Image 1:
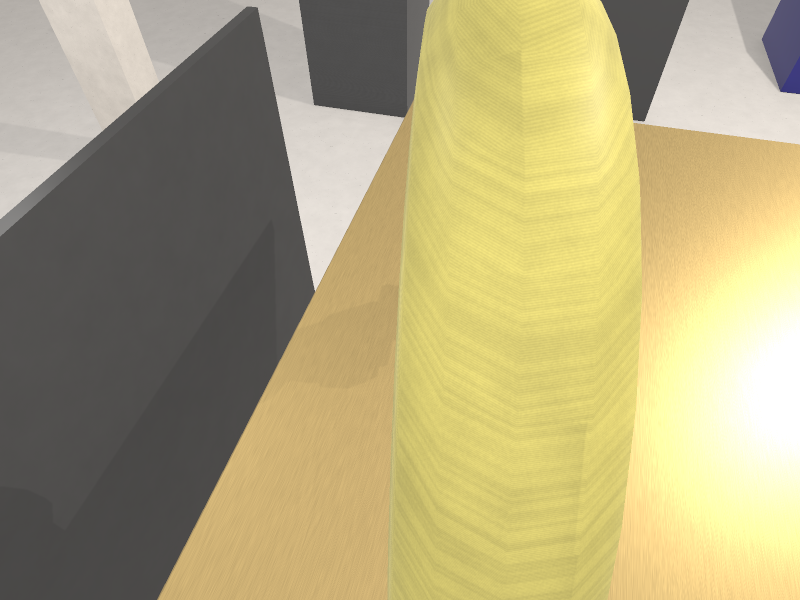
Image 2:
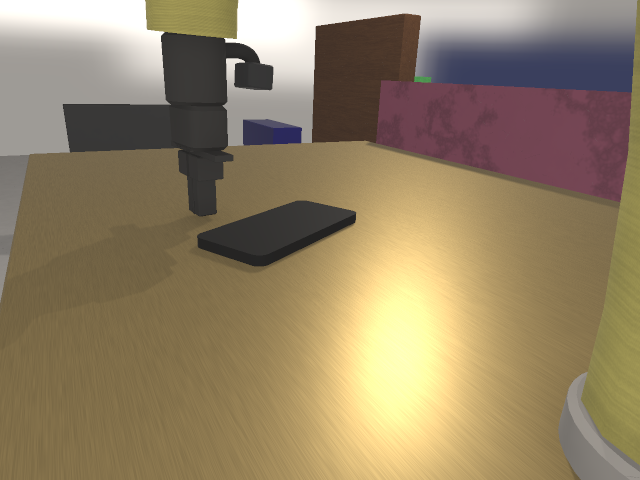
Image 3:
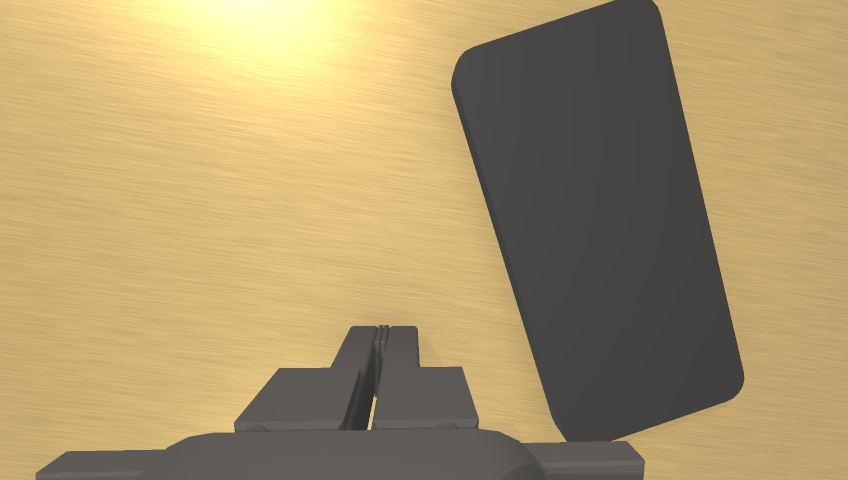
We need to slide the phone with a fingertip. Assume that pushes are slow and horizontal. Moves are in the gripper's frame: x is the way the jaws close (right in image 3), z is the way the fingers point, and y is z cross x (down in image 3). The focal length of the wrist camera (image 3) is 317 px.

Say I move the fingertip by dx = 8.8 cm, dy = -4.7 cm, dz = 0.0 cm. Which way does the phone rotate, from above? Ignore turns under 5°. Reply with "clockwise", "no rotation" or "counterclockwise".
no rotation
